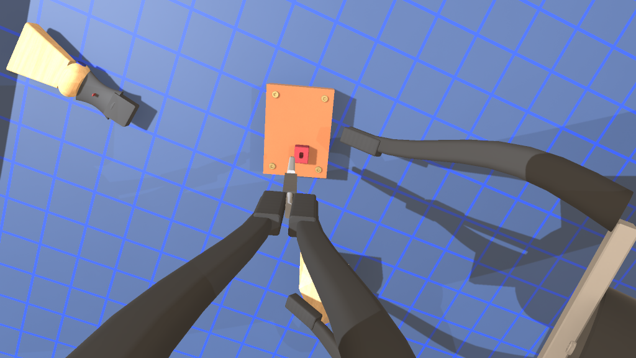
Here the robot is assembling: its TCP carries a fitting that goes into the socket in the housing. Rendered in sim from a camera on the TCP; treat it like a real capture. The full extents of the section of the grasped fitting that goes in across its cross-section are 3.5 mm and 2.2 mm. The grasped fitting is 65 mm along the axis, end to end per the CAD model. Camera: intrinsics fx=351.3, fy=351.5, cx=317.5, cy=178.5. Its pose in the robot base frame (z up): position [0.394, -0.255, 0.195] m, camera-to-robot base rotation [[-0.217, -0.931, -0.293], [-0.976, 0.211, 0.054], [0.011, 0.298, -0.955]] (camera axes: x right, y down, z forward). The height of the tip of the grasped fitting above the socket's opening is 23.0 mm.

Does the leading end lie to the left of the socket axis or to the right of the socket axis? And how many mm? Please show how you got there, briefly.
Leading end at (292, 159), socket at (301, 155)
Gap along the axis ≈ 23.0 mm
Pushed straight in, it lands at (294, 150)
Its miss has a component of 6.9 px left
Scale that way ≈ 1.65 px/mm
Offset = 6.9 / 1.65 = 4.2 mm
Answer: left, 4.2 mm
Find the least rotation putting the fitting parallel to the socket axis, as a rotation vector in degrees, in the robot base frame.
[-1, 3, 0]
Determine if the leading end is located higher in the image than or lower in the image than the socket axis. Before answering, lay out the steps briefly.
Leading end at (292, 159), socket at (301, 155)
Gap along the axis ≈ 23.0 mm
Pushed straight in, it lands at (294, 150)
Its miss has a component of 5.4 px toward the top of the picture
Scale that way ≈ 1.62 px/mm
Offset = 5.4 / 1.62 = 3.3 mm
Answer: higher
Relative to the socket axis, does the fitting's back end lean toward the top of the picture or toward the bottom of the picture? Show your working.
Leading end at (292, 159)
50 mm back along its center line: (289, 195)
If it were straight, that would be at (284, 189)
The difference has a component of 5.5 px toward the bottom of the picture
At about 2.33 px/mm, that's 5.5 / 2.33 = 2.4 mm
Its back end leans asin(2.4 / 50) = 3° that way, so its leading end points toward the top of the picture
Answer: down
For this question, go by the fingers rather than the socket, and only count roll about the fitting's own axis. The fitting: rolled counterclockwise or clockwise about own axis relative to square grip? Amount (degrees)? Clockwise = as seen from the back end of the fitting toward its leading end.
Hard to tell from this view: probably between 28 degrees clockwise and 14 degrees counterclockwise. I'd look again from closer, or from another side.
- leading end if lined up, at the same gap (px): (299, 165)
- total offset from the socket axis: 5.3 mm
